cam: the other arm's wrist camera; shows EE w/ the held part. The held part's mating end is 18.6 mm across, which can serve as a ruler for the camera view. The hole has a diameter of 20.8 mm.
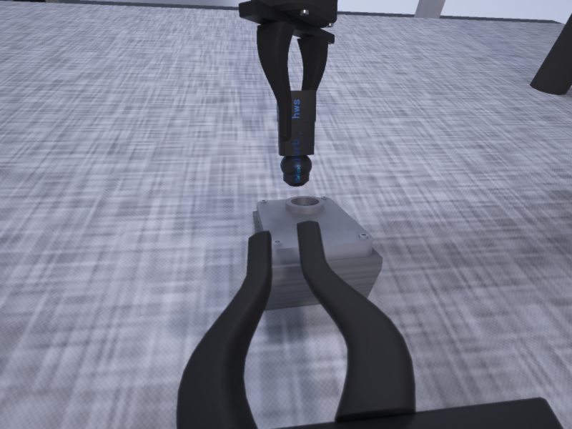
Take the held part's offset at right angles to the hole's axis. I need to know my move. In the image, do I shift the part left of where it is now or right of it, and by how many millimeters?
Right of it, 6.4 mm
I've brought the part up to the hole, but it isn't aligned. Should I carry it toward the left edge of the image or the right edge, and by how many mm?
The right edge, 6.4 mm
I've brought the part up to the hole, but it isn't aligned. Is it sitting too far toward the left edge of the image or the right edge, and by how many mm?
The left edge, 6.4 mm
